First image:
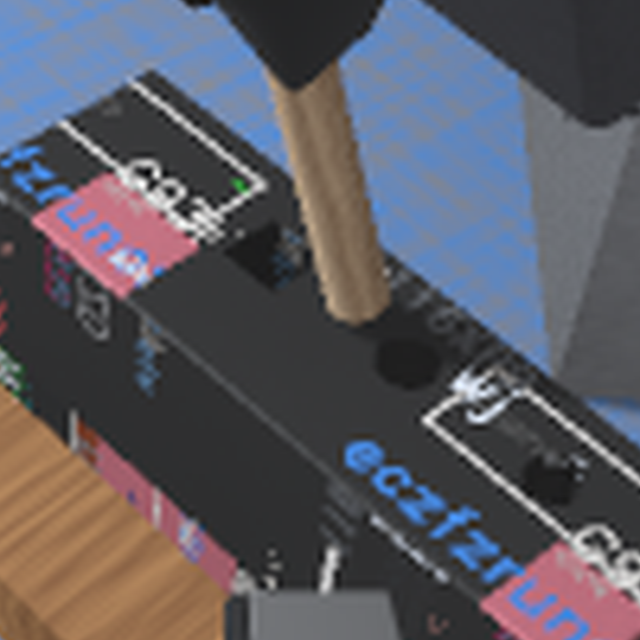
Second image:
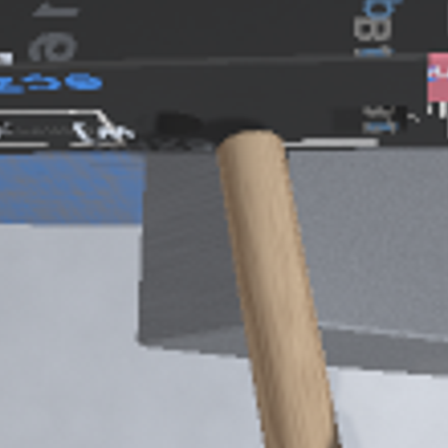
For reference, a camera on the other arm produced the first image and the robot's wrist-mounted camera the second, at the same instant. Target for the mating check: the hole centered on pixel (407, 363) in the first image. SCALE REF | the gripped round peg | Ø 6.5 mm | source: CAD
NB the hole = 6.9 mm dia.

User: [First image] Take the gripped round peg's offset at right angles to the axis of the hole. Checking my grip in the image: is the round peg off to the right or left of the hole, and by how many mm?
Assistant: Left, 5.9 mm

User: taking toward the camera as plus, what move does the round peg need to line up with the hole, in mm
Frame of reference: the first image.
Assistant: +5.2 mm

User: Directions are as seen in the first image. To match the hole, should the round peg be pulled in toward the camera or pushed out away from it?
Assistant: Pulled in

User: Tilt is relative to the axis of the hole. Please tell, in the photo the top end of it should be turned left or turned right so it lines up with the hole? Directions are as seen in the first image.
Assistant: right

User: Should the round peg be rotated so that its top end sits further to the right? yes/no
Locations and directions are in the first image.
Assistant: yes

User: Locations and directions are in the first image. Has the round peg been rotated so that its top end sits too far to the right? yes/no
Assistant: no
